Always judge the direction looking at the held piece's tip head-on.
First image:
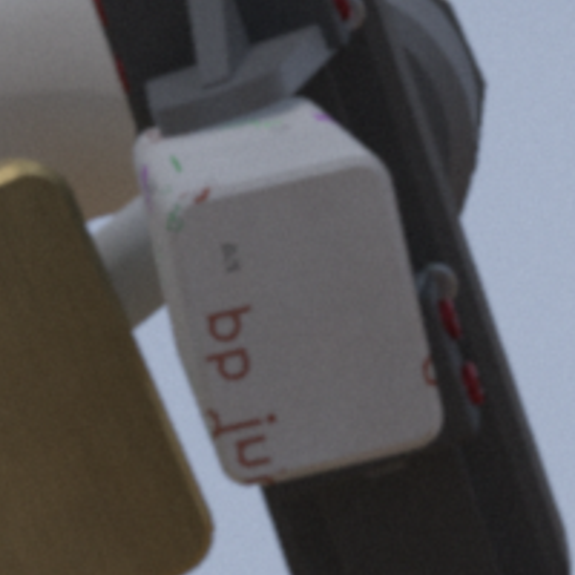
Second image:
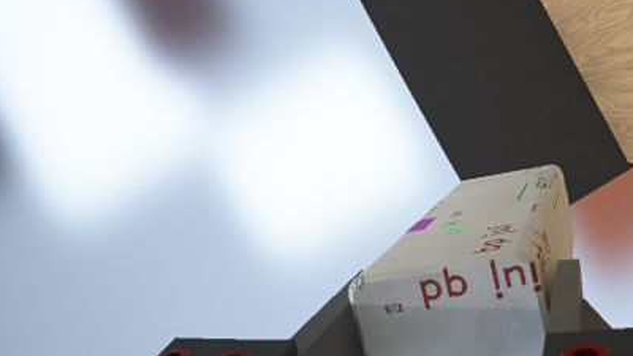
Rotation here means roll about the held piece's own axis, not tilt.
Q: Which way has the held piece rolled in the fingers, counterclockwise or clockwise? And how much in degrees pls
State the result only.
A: Clockwise, 6.3 degrees
